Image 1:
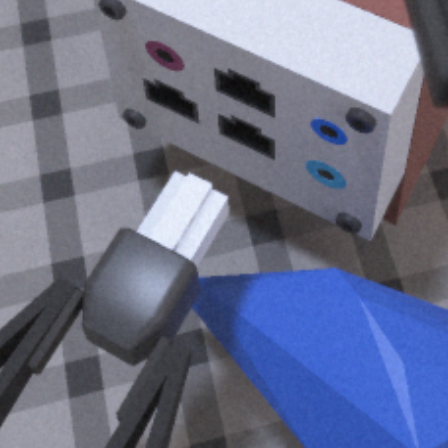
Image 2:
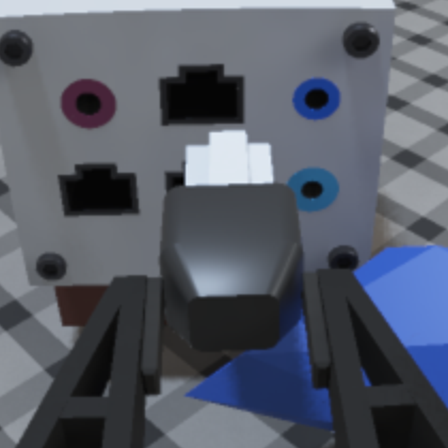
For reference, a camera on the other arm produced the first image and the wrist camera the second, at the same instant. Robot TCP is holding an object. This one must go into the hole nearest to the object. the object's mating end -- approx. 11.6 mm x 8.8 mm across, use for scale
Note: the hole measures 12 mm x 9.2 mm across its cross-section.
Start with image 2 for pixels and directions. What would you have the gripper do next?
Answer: Shift the object 4 mm left and 3 mm away from the camera. Then slide it straight in.
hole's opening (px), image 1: (244, 92)
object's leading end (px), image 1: (202, 191)
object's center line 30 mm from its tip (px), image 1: (117, 330)
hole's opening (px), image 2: (202, 100)
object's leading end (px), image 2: (228, 163)
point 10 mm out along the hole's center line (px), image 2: (201, 130)
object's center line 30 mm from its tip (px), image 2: (233, 305)
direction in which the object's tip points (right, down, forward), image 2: [-0.09, -0.61, 0.79]
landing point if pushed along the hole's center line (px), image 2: (226, 84)
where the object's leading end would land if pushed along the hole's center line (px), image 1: (262, 93)

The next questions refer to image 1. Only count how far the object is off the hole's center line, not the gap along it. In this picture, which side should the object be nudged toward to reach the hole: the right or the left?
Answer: It should be nudged toward the left.

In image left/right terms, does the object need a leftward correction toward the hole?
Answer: Yes
